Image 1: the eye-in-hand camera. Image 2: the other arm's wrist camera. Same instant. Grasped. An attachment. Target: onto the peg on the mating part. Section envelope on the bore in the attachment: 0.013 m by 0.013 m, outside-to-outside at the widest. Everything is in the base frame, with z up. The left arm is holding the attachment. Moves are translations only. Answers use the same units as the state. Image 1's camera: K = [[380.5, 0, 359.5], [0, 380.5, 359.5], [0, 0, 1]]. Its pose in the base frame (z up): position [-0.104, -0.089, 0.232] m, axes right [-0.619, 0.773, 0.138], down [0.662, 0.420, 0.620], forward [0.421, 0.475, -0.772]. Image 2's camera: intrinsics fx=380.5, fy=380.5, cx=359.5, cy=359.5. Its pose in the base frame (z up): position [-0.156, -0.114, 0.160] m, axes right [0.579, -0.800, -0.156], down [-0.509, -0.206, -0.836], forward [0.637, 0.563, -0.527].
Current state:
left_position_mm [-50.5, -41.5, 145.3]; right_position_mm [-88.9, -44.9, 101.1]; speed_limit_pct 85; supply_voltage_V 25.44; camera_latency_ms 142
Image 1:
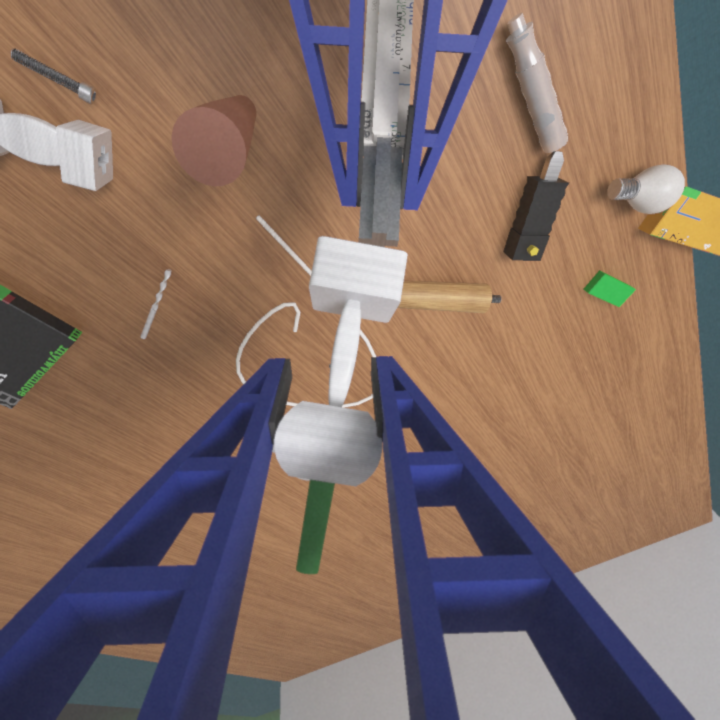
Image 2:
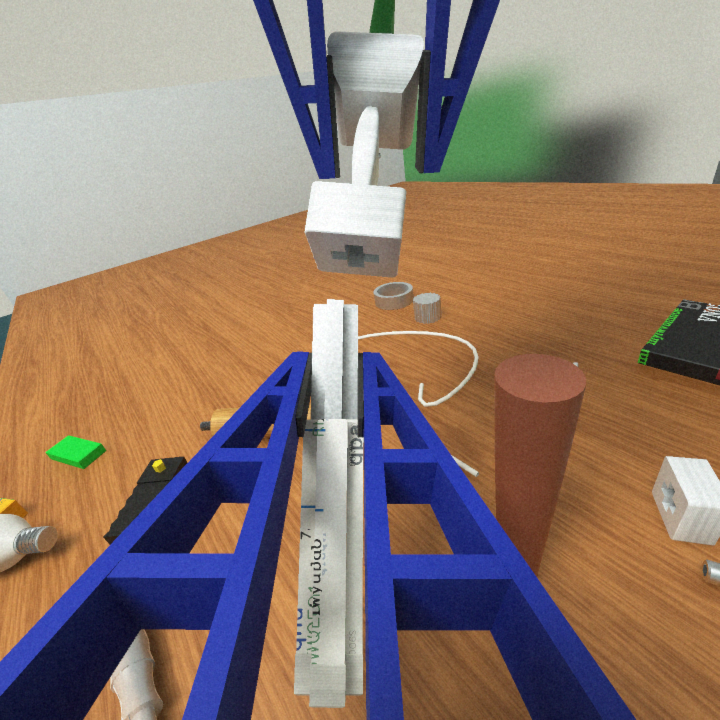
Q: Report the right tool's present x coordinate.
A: -88.9
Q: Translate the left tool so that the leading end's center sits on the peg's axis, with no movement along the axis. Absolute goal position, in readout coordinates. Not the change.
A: [-48.4, -32.1, 139.6]
